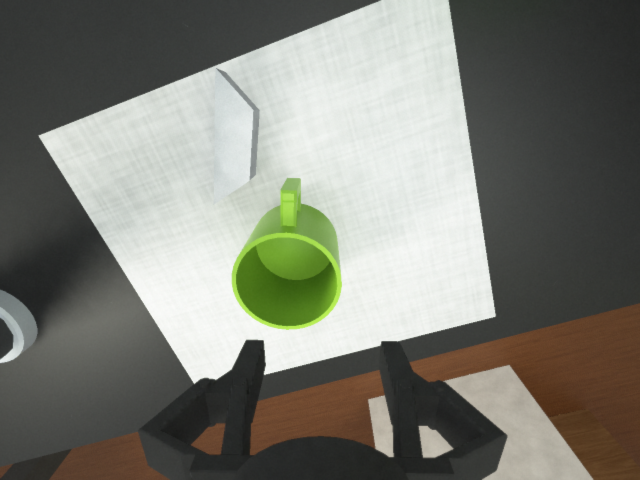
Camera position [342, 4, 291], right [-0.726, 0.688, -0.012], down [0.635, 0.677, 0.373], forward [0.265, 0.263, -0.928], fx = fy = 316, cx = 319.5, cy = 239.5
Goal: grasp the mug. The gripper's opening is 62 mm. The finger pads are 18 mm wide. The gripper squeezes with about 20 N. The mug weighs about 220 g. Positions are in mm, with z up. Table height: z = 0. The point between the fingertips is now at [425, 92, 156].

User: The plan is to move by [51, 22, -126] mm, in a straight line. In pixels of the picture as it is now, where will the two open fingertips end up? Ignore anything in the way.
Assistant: [268, 303] and [332, 304]

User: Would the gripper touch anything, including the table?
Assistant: Yes.

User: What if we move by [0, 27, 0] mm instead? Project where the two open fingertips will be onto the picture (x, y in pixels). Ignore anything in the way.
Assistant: [299, 380] and [409, 382]

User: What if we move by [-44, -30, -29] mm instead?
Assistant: [287, 244] and [397, 245]
